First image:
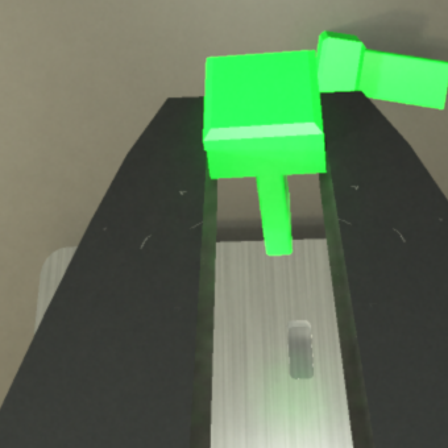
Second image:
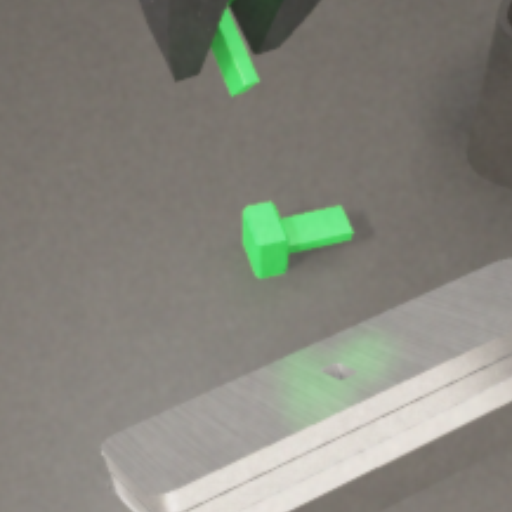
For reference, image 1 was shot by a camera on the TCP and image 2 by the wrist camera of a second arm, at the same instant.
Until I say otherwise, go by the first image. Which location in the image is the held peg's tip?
[278, 224]
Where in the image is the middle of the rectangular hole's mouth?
[300, 349]
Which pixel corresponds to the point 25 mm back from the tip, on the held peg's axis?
[263, 106]
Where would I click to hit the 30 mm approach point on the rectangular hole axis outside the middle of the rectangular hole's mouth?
[297, 308]
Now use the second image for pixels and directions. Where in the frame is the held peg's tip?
[245, 88]
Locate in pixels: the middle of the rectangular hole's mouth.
[338, 371]
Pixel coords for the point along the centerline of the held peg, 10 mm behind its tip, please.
[226, 46]
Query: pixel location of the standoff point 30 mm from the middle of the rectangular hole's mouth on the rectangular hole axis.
[304, 256]
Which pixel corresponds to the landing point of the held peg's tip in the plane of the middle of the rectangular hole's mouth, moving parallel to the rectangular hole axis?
[331, 373]
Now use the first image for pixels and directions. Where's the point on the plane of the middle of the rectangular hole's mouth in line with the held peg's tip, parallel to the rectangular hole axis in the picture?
[291, 346]
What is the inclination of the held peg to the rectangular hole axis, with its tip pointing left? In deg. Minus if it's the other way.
-1
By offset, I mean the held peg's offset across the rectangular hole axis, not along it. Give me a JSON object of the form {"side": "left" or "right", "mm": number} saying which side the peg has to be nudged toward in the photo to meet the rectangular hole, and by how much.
{"side": "right", "mm": 1.8}
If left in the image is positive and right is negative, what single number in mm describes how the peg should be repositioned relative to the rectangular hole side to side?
-1.8 mm
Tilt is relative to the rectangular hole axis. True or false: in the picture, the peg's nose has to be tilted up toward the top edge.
True
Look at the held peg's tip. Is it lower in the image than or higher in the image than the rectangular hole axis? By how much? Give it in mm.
higher, 0.5 mm
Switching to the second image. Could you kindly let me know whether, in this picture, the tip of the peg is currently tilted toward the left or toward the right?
The tip is tilted toward the right.
